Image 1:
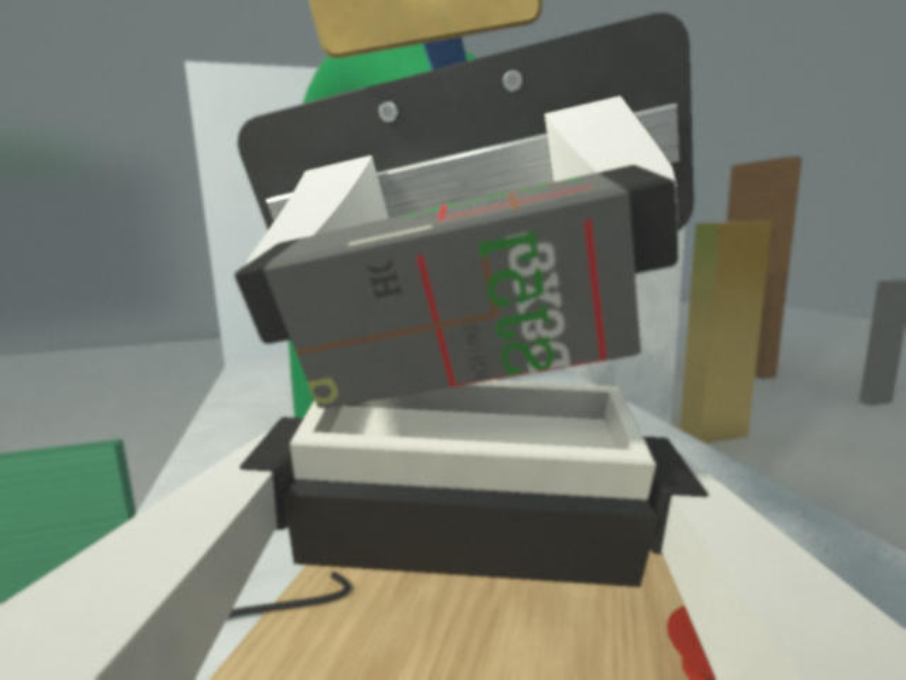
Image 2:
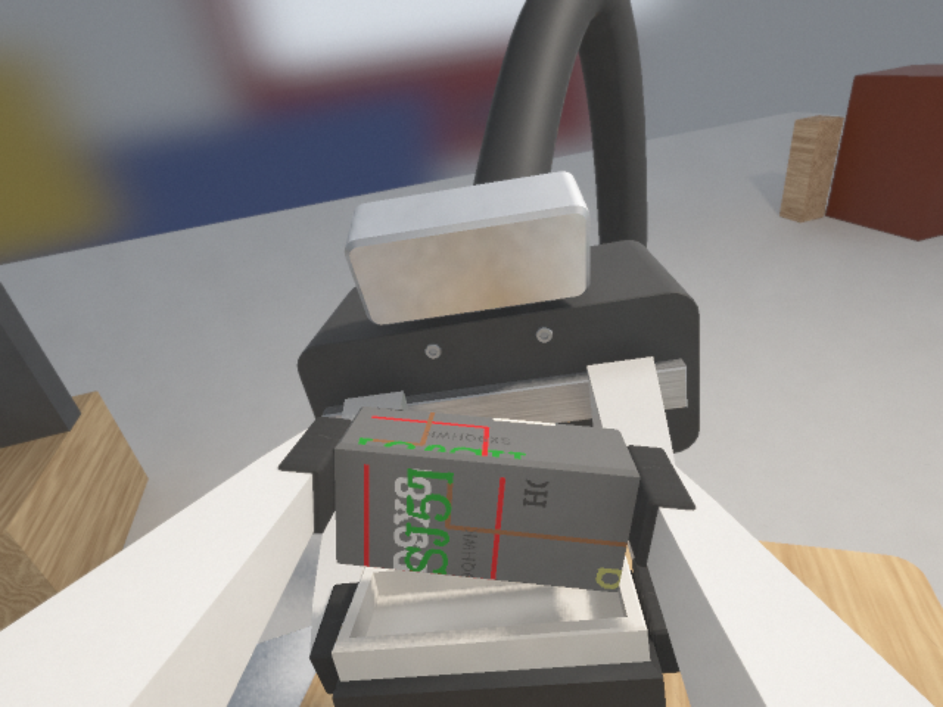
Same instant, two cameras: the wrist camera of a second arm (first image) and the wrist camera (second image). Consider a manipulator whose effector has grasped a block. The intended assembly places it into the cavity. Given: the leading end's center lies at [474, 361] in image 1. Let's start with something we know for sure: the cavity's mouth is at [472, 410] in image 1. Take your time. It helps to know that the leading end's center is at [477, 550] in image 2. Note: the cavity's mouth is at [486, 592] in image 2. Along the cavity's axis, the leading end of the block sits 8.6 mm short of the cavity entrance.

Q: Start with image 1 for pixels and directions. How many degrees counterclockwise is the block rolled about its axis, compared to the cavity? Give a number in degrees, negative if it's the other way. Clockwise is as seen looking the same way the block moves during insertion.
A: +1
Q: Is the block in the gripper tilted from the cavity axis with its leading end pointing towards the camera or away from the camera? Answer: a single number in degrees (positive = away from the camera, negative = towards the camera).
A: 0
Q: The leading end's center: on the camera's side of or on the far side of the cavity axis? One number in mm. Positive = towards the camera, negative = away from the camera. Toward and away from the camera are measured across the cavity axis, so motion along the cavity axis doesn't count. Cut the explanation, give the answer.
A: +0.1
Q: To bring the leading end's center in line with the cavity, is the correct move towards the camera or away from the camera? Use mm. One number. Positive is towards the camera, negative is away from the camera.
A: -0.1
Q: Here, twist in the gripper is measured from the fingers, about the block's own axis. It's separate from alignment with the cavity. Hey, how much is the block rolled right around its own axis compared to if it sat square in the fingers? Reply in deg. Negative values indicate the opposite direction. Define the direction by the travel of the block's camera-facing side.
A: 0
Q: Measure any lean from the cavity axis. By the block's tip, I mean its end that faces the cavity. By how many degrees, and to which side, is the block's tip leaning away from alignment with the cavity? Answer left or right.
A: 14 degrees, right
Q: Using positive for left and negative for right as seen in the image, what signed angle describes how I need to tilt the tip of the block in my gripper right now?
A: 14°
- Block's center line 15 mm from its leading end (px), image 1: [451, 264]
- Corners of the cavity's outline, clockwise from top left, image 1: [340, 378], [609, 392], [633, 450], [312, 432]
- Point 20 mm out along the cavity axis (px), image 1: [477, 288]
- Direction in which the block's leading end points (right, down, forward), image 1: [0.22, 0.89, 0.40]
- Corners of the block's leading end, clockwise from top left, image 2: [363, 515], [598, 538], [611, 592], [342, 564]
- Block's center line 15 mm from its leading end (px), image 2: [484, 473]
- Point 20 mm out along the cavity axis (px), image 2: [465, 493]
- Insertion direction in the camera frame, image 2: [0.18, 0.94, 0.29]
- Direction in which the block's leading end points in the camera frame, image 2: [-0.07, 0.95, 0.32]
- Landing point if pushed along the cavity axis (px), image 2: [486, 591]
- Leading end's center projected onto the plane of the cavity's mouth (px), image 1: [471, 411]
